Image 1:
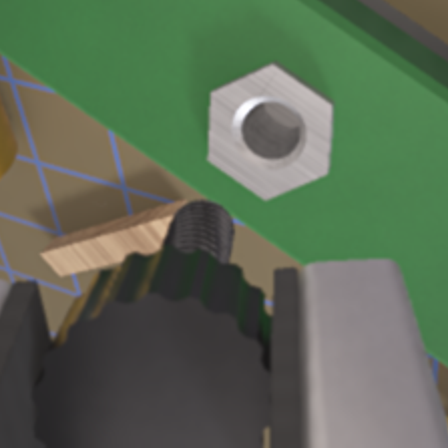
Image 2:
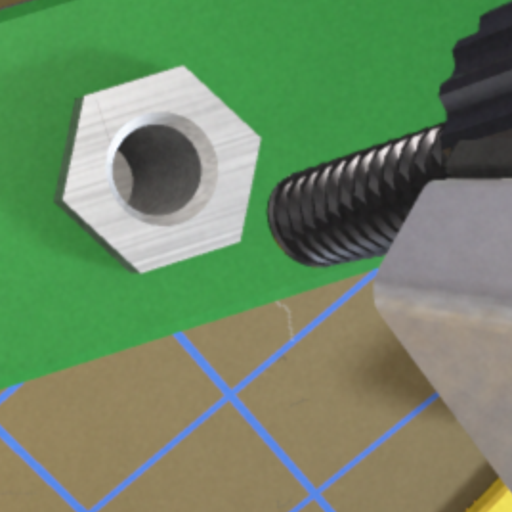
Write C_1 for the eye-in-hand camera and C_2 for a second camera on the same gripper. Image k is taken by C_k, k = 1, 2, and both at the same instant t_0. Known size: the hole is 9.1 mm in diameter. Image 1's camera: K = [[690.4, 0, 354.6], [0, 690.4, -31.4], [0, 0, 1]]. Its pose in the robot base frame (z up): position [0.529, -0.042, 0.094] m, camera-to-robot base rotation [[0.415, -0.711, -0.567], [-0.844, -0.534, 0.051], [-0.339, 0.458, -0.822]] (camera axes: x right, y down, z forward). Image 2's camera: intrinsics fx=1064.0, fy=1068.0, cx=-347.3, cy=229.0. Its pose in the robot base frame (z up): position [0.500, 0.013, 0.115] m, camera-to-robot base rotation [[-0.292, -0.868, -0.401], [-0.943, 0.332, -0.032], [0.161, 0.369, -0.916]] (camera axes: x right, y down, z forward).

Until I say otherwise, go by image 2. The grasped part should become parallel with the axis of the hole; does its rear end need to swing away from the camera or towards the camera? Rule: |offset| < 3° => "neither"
towards
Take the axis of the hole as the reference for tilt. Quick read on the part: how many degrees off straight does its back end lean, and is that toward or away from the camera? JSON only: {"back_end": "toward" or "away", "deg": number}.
{"back_end": "away", "deg": 8}
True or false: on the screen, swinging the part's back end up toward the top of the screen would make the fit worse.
True
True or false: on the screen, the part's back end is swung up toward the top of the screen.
True
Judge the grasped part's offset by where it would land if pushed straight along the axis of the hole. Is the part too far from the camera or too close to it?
Too far from the camera, by 0.8 mm.
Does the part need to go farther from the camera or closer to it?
Closer to the camera, by 0.8 mm.
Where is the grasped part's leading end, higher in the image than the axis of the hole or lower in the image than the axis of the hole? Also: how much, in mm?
lower, 6.1 mm
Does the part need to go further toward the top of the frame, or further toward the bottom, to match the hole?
Further toward the top
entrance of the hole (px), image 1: (269, 133)
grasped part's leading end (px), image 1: (202, 228)
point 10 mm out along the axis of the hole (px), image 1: (251, 160)
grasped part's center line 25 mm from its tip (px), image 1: (164, 373)
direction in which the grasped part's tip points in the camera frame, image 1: [-0.09, -0.12, 0.99]
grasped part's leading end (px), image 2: (308, 220)
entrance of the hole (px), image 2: (162, 168)
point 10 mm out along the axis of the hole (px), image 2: (220, 157)
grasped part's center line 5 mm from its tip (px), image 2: (358, 206)
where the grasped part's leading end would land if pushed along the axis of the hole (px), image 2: (179, 229)
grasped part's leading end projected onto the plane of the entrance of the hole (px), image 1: (245, 164)
